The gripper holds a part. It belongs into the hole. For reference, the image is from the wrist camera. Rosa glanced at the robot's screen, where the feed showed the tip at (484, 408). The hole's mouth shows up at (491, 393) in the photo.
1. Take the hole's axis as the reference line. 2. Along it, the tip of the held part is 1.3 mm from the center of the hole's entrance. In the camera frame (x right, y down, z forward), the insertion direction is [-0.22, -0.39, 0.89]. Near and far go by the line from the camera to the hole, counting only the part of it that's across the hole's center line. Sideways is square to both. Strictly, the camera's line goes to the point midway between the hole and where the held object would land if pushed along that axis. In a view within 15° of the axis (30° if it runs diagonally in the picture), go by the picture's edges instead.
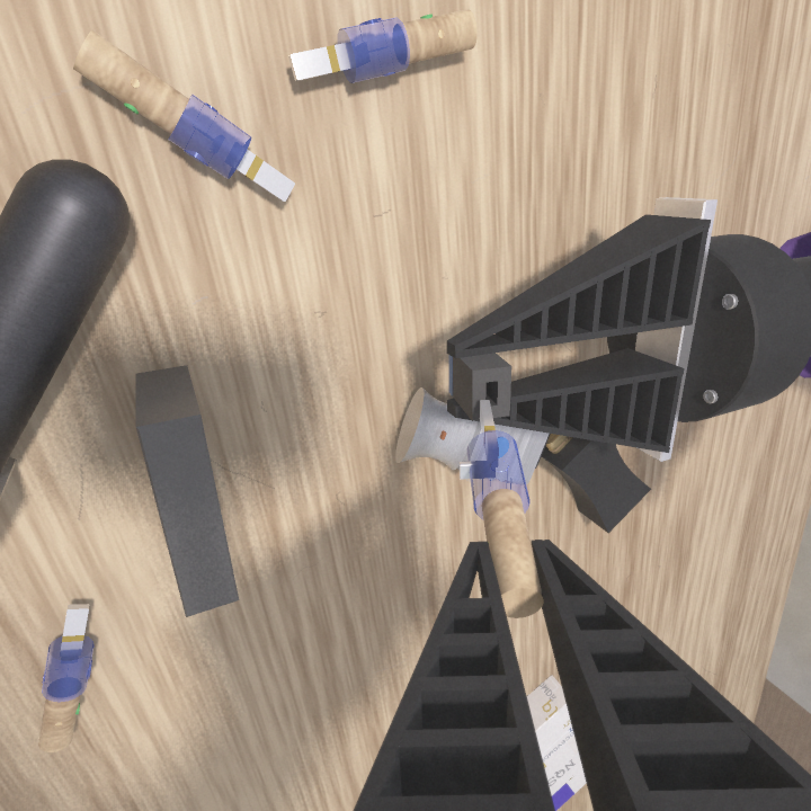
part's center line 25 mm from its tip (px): (495, 470)
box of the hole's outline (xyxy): [485, 380, 498, 406]
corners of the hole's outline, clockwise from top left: (486, 382), (498, 380), (497, 405), (485, 406)
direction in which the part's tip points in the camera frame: [0.00, -0.63, 0.78]
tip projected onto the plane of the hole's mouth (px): (482, 406)
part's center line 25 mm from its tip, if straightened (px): (519, 447)
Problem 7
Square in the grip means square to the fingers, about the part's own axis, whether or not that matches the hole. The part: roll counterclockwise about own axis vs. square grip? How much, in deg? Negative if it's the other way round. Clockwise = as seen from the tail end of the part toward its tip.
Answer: 2
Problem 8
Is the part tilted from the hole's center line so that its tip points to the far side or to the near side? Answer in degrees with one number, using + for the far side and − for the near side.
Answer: -3
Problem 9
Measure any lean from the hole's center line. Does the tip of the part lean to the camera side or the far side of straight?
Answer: It leans to the camera side, by 3°.
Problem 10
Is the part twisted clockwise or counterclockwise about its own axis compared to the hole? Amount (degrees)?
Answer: 3° counterclockwise
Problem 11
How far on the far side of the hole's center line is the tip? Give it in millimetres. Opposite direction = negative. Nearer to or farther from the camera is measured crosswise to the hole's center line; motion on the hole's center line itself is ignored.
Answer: 1.2
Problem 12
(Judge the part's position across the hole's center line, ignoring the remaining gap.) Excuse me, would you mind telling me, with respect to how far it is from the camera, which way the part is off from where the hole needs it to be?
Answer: Too far from the camera
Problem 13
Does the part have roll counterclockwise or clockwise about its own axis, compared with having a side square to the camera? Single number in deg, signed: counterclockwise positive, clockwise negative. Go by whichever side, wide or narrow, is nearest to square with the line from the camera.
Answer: -9
